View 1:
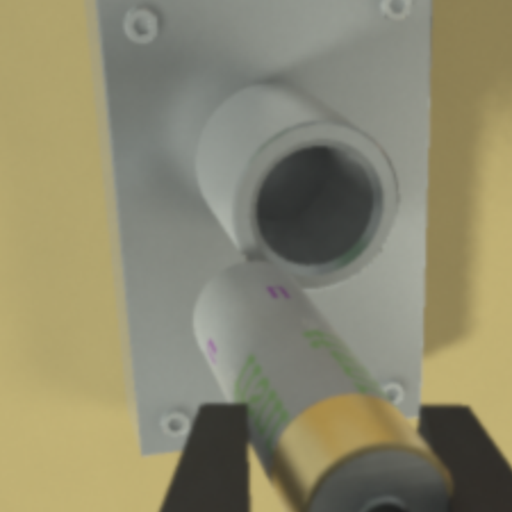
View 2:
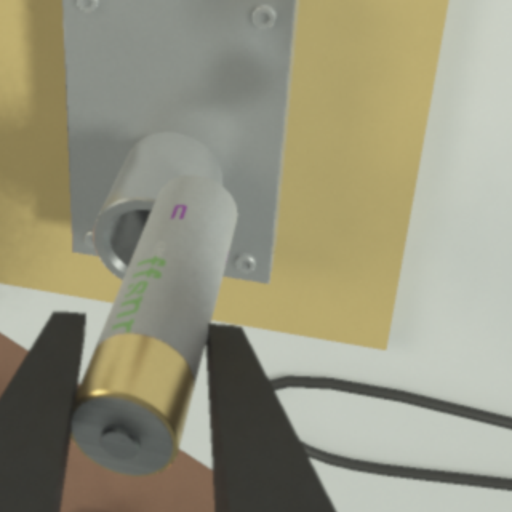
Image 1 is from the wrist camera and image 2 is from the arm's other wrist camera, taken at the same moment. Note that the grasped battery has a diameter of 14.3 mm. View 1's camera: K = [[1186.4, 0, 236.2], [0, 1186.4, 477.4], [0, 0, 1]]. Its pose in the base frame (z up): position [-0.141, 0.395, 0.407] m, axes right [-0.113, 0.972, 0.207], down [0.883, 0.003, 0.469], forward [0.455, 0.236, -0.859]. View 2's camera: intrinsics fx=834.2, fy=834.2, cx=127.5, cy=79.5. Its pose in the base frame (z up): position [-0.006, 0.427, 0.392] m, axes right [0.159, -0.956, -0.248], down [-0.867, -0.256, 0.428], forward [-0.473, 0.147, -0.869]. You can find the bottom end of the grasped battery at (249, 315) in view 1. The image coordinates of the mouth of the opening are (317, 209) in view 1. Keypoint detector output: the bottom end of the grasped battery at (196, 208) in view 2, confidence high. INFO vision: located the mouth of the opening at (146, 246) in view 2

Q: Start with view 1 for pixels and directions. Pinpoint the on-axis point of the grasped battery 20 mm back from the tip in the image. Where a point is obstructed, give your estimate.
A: (291, 380)
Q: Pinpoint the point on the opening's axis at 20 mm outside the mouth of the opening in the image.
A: (366, 260)
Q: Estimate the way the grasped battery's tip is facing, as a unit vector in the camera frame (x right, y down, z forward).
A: [-0.22, -0.47, 0.86]
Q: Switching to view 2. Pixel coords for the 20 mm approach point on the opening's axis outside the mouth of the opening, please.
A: (118, 319)
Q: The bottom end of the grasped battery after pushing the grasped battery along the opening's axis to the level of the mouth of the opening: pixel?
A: (199, 201)
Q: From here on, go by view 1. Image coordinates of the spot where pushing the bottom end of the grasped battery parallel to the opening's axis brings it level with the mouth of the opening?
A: (245, 309)
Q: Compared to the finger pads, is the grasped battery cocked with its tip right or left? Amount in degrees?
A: 11.9° left
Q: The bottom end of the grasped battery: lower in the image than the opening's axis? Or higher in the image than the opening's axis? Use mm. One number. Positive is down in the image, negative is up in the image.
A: 12.1
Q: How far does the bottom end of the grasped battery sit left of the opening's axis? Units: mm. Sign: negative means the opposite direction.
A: 8.9
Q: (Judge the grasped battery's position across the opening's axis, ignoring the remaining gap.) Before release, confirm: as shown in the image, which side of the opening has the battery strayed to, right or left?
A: Left
